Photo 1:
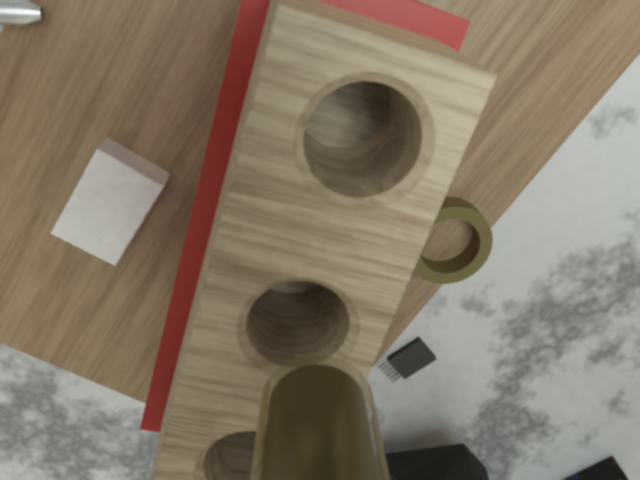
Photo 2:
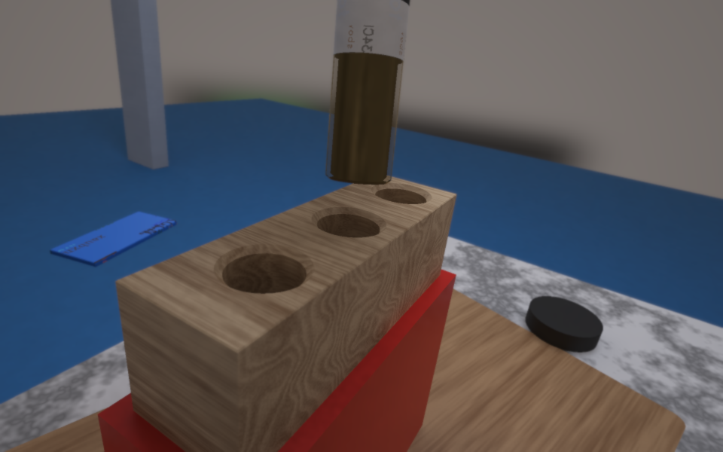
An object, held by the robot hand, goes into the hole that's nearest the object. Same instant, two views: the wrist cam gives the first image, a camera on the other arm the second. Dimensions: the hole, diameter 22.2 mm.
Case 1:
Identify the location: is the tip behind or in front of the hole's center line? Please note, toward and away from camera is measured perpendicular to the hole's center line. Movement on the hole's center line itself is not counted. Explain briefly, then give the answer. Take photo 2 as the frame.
Photo 2: tip at [358, 180], hole at [349, 221]
Photo 1: tip at [317, 402], hole at [298, 331]
Let g be the gap along the axis, d the offset away from photo 2's camera, and s the offset to the right in photo 2
s ≈ 1.5 mm
In photo 2 it looks 13.4 mm out along the axis: 0.92 g + 0.39 d = 13.4
In photo 1 it looks 13.7 mm out along the axis: 0.58 g - 0.8 d - 0.12 s = 13.7
Solving: g = 16.8 mm, d = -5.2 mm
Answer: In front

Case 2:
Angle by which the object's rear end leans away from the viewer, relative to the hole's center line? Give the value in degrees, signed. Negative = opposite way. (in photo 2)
11

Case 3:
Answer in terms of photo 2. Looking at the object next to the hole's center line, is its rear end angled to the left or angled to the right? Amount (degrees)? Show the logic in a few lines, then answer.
Tip at [358, 180]
50 mm back along its center line: [372, 12]
If it were straight, that would be at [377, 6]
The difference has a component of 3.9 px to the left
At about 3.5 px/mm, that's 3.9 / 3.5 = 1.1 mm
Its rear end leans asin(1.1 / 50) = 1° that way, so its tip points to the right
Answer: 1° left
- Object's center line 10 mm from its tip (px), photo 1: [318, 433]
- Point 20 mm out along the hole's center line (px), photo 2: [355, 165]
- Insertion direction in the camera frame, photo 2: [-0.10, 0.91, 0.39]
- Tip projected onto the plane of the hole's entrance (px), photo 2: [352, 227]
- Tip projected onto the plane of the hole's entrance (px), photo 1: [310, 348]
